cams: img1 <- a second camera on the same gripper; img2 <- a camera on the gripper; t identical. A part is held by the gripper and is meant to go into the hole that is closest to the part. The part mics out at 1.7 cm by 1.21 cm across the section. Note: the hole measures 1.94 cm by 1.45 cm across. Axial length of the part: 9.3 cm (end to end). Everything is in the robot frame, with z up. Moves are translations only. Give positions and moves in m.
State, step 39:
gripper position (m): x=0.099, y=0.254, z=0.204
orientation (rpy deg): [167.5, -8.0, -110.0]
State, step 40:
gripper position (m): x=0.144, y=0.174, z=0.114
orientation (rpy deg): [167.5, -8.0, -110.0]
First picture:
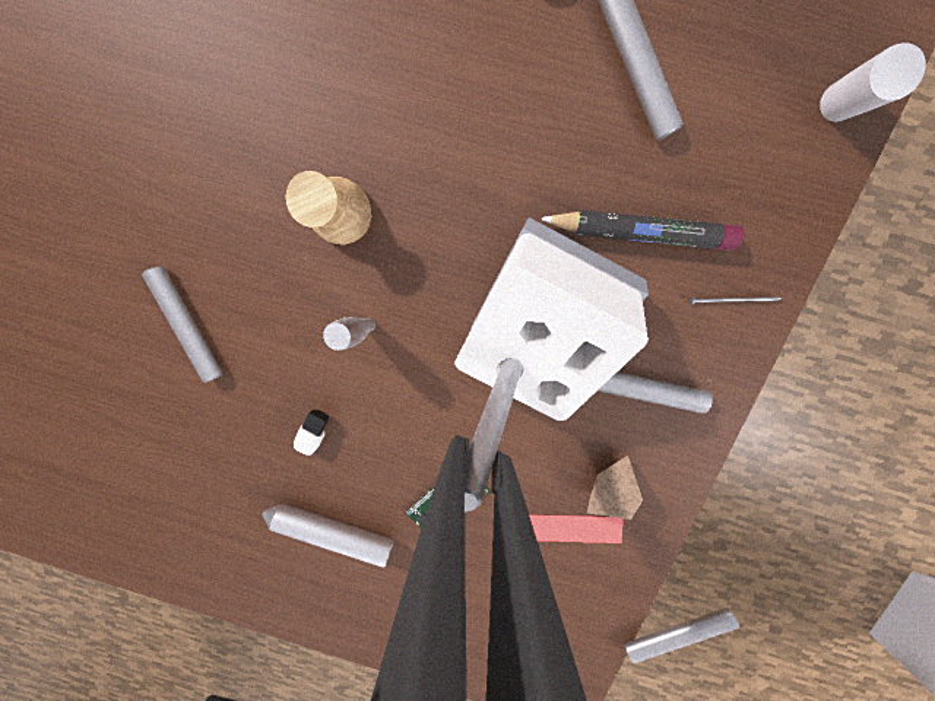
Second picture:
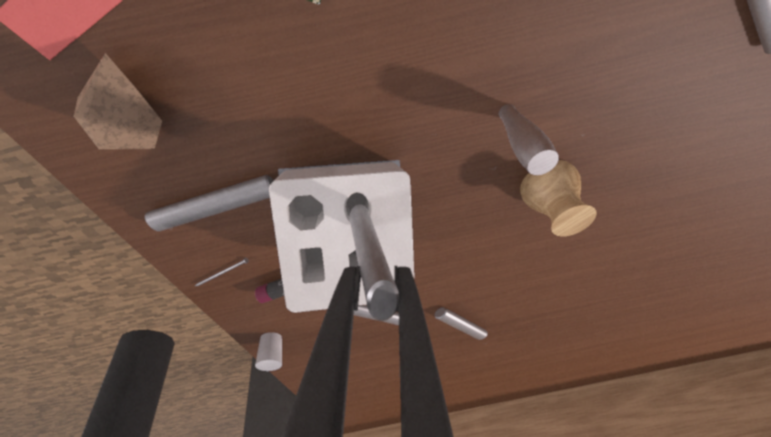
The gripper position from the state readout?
x=0.144, y=0.174, z=0.114

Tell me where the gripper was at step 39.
x=0.099, y=0.254, z=0.204
